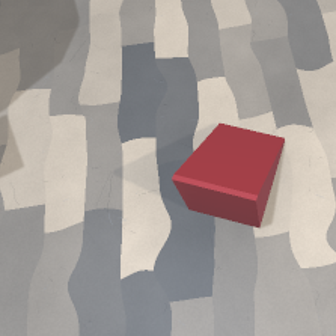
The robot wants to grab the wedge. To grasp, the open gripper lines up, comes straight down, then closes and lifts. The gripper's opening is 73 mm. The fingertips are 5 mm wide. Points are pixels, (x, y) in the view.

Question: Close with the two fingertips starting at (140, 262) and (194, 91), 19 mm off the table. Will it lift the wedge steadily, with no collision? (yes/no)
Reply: no
